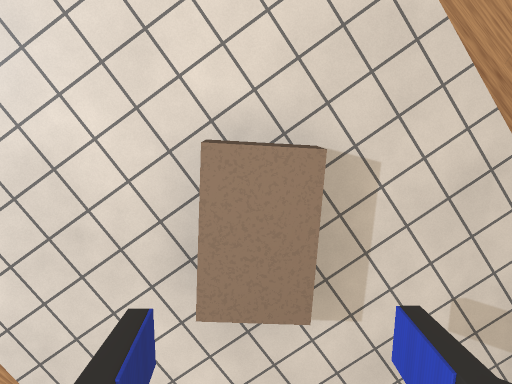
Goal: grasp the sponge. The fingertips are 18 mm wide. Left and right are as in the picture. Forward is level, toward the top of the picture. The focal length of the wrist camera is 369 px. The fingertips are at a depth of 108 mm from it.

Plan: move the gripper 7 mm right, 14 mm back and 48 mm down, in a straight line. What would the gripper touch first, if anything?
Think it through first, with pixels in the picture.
Path of the gripper's tip: (275, 335) to (280, 299)
Height above the table: 106 mm to 58 mm
Nothing is in the way.
Answer: Nothing
